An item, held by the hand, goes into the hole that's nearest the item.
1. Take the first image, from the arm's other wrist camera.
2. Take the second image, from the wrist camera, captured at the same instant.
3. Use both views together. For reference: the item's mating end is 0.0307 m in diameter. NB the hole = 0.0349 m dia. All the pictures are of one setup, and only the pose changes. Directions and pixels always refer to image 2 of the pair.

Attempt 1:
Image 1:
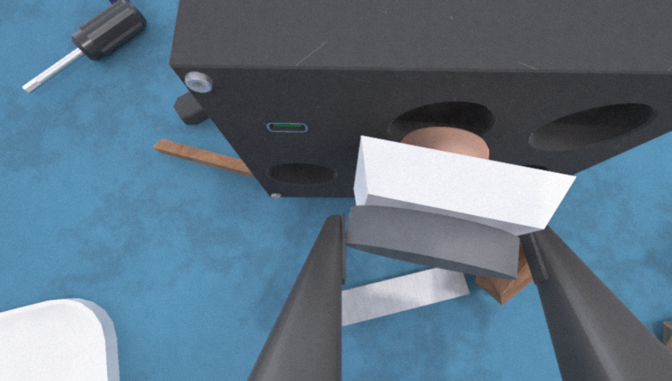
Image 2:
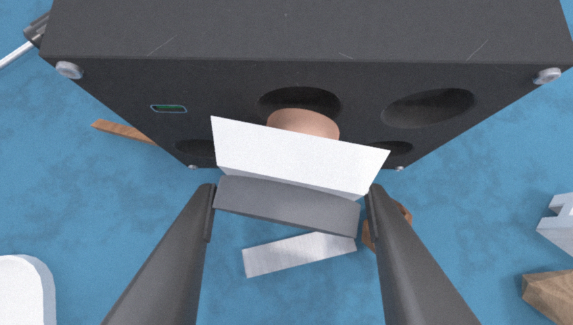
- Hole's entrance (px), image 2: (298, 110)
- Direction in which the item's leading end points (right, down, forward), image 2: [0.20, -0.95, 0.25]

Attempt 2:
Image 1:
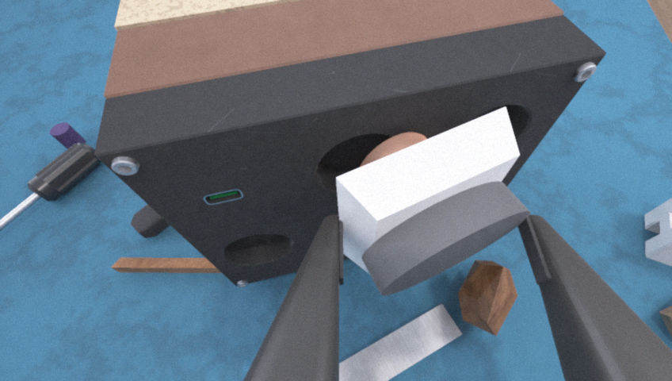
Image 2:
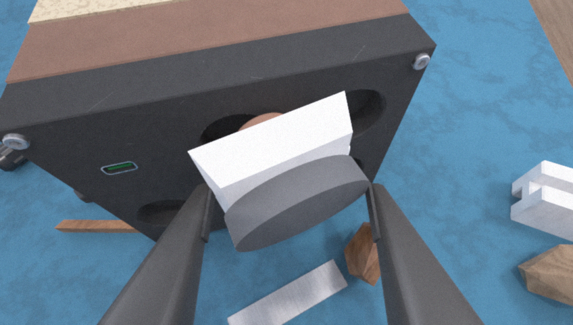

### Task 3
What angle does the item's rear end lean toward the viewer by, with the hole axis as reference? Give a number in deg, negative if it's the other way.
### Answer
0
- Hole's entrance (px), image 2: (239, 142)
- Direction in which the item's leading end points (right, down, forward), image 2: [-0.44, -0.75, 0.49]
